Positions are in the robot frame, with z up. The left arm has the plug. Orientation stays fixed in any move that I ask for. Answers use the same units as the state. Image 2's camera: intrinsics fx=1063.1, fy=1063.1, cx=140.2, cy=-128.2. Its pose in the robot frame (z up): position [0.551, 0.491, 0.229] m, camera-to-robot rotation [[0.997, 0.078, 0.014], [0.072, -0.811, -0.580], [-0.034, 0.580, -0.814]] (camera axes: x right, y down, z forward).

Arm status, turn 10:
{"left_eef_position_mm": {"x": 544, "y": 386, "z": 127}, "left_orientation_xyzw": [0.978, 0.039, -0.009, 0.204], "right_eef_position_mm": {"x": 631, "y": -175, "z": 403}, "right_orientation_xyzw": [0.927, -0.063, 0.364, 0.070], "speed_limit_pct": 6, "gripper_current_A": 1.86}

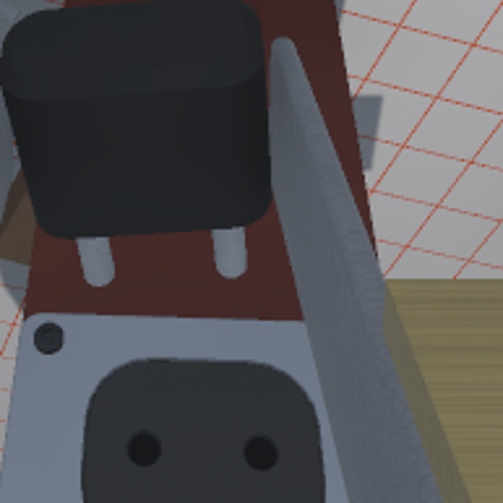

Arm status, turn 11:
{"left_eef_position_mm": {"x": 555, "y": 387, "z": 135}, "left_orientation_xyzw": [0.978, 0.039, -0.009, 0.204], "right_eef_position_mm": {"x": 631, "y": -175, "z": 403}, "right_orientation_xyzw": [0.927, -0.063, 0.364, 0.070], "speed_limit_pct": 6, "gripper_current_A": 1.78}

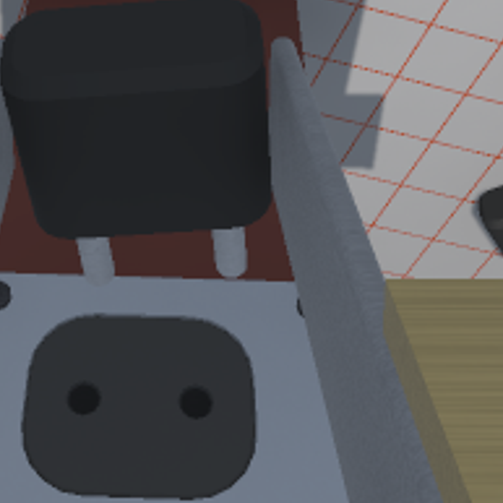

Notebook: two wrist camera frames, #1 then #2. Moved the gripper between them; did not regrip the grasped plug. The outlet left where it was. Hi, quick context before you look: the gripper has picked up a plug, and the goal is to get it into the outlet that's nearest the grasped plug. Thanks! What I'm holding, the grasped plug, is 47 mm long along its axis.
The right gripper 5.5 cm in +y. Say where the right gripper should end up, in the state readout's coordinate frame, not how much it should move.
{"x": 631, "y": -120, "z": 403}

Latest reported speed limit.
6%
